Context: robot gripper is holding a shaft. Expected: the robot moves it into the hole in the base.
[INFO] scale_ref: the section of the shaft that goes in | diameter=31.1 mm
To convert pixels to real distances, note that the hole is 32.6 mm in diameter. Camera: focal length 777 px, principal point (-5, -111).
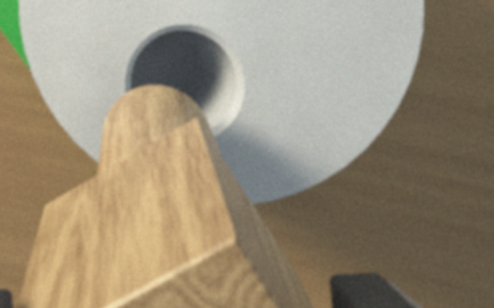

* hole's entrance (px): (184, 83)
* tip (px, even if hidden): (156, 137)
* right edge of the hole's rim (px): (238, 84)
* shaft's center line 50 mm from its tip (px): (164, 199)
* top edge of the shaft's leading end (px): (156, 90)
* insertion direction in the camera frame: [0.04, 0.05, 1.00]
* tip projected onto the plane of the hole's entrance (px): (149, 126)
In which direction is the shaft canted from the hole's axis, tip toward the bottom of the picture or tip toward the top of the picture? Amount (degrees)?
up, 1 deg
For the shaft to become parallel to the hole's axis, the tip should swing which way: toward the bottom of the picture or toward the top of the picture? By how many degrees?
down, 1 deg
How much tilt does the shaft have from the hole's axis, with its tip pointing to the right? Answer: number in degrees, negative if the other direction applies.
8
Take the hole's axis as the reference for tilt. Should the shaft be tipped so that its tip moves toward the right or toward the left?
Its tip should move toward the left.
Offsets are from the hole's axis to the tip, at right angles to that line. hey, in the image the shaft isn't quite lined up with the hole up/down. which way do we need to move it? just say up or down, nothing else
up
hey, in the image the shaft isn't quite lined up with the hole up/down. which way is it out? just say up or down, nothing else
down
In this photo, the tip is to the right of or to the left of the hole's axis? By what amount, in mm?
left, 10.8 mm
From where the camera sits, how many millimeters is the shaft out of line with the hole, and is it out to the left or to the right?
10.8 mm, to the left
